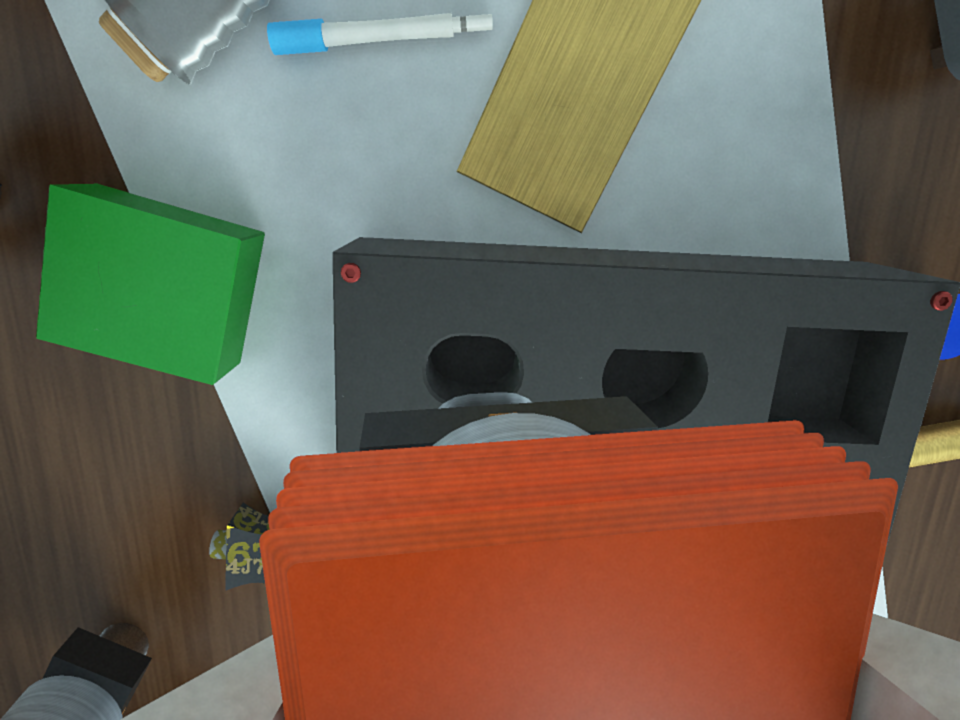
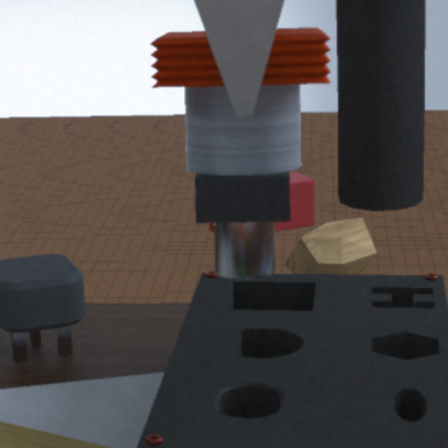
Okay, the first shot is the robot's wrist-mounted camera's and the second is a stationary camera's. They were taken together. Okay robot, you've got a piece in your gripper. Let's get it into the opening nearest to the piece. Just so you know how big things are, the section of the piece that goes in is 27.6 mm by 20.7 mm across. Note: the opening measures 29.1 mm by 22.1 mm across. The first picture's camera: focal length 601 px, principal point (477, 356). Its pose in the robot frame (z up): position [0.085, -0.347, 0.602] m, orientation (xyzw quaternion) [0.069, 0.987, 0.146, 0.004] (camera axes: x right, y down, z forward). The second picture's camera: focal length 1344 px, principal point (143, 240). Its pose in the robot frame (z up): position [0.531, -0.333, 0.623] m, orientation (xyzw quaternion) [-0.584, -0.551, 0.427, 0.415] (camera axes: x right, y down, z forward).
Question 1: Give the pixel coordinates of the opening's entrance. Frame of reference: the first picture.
(473, 371)

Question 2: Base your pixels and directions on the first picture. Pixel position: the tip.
(485, 433)

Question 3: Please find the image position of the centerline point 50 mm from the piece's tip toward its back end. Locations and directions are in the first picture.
(529, 569)

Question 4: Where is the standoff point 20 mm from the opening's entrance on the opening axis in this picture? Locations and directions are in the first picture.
(473, 394)

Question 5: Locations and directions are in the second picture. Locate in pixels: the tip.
(245, 270)

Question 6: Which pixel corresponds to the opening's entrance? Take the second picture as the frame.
(249, 400)

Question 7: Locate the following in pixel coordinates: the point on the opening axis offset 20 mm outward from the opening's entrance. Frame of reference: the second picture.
(248, 347)

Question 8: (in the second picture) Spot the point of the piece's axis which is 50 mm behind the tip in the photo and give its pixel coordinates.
(242, 126)

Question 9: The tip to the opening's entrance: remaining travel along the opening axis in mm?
47.4 mm

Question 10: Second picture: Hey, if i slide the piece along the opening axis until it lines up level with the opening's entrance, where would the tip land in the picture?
(248, 397)

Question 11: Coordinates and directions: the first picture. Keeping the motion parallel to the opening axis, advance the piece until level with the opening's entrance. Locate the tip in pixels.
(481, 369)

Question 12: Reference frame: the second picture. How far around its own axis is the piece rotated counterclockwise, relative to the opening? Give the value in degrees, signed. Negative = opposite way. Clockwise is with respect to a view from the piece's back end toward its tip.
4

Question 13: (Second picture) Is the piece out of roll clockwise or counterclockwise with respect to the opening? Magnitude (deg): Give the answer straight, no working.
Counterclockwise, 4°

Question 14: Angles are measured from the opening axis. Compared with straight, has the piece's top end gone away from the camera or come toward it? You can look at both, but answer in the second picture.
Away

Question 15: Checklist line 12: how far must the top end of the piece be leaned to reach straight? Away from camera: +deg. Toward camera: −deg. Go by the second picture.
-6°

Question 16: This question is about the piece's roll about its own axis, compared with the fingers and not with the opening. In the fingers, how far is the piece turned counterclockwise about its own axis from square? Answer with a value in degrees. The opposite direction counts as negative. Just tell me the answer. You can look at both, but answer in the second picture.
-2
